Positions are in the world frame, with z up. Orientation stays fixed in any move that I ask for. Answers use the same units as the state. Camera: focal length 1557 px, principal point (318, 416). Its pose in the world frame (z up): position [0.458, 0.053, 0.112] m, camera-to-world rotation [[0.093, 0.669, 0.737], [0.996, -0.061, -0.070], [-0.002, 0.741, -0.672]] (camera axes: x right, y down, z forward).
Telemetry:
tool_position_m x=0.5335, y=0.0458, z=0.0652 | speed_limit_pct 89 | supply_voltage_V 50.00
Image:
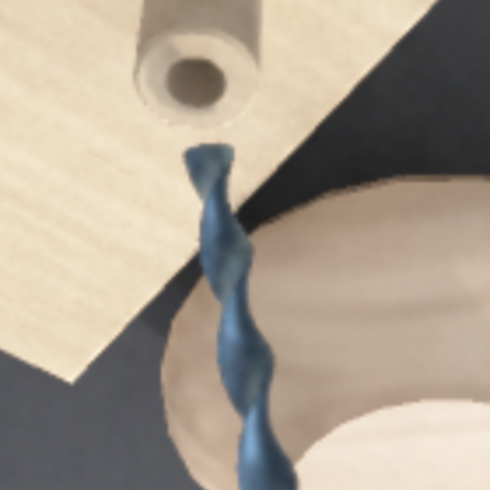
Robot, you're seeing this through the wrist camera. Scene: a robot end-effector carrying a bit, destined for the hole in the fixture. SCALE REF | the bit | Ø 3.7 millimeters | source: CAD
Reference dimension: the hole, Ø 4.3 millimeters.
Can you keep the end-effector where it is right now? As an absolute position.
x=0.5335, y=0.0458, z=0.0652
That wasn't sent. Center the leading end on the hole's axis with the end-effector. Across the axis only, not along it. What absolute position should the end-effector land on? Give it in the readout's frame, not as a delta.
x=0.5292, y=0.0454, z=0.0652
